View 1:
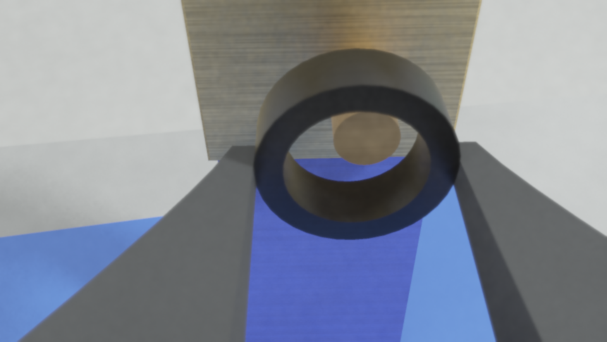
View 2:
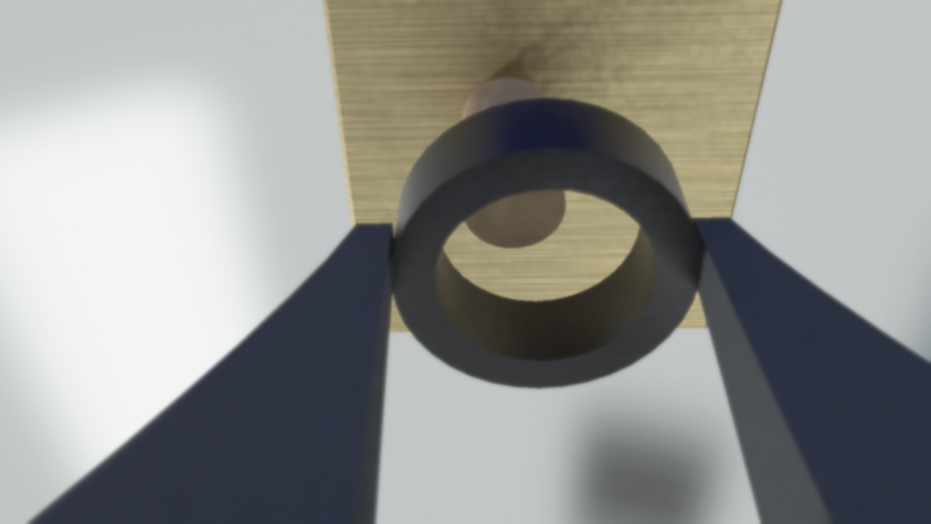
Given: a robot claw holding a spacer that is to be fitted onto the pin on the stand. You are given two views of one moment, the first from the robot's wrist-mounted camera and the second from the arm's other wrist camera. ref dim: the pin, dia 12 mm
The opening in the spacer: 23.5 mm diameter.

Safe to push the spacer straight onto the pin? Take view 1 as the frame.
Yes. It's lined up and straight, so push it straight on.

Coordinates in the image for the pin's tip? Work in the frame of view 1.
[366, 139]

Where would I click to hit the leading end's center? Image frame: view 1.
[351, 131]

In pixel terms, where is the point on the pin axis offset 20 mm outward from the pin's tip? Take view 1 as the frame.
[380, 221]

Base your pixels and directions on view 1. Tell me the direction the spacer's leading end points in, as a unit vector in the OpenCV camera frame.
[-0.02, -0.67, 0.75]

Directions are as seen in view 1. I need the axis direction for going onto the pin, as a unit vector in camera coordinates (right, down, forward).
[-0.01, -0.65, 0.76]

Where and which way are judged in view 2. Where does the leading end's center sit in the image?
[538, 224]

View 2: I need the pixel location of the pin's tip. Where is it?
[513, 207]

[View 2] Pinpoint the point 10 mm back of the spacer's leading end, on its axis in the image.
[544, 279]

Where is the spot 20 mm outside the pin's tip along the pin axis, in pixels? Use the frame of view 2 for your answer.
[523, 329]

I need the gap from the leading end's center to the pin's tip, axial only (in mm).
0.4

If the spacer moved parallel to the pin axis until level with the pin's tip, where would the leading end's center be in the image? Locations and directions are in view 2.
[538, 222]

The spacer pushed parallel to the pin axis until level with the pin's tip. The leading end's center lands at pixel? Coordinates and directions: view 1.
[350, 130]

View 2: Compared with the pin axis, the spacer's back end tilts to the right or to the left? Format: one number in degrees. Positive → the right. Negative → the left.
0
